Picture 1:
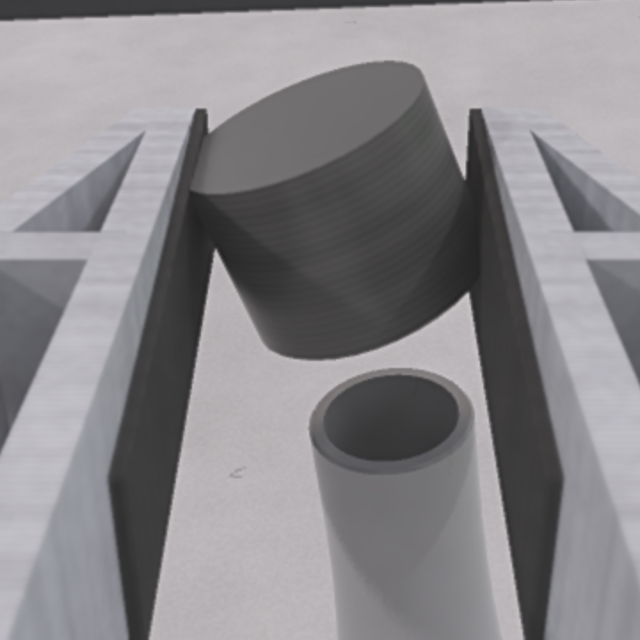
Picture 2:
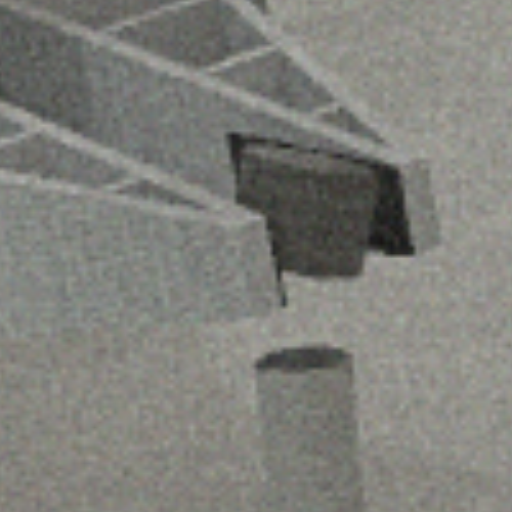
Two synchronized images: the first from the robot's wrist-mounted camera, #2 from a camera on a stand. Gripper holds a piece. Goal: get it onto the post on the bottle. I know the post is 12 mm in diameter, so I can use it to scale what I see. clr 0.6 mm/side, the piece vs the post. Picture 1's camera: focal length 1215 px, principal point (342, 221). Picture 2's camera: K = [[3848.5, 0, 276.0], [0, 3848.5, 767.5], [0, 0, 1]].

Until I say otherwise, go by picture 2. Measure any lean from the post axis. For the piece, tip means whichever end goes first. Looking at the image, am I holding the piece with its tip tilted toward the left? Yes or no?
Yes

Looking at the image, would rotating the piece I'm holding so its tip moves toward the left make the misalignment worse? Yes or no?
Yes

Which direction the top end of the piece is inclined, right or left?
It is inclined to the right.

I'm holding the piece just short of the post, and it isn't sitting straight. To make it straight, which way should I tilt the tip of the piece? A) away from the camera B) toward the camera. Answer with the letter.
A

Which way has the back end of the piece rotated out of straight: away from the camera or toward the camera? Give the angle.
Away from the camera, 6°

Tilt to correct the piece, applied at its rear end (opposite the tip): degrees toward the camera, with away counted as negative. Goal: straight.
6°

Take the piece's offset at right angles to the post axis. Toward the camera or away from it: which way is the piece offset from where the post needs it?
Away

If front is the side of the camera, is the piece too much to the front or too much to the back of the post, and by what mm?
Too much to the back, 0.6 mm.
